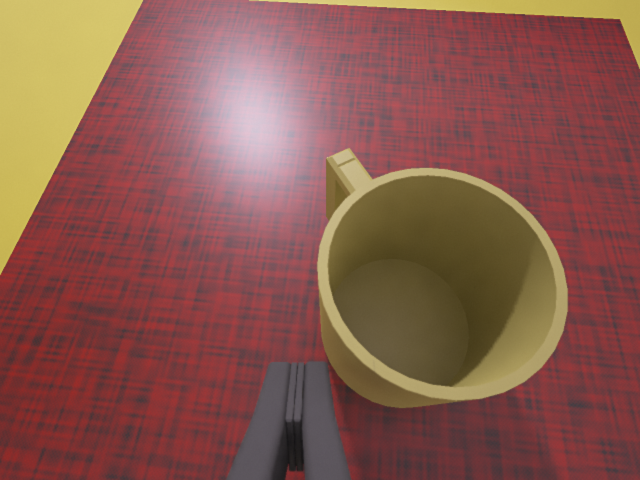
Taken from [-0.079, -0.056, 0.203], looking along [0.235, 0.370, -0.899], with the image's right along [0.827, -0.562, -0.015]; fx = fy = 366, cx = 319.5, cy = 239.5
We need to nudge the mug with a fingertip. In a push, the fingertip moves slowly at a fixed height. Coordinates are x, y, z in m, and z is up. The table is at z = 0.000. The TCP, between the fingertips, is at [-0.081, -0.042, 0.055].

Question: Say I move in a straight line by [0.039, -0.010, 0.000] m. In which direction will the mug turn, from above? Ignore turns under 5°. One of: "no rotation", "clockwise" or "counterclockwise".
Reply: counterclockwise
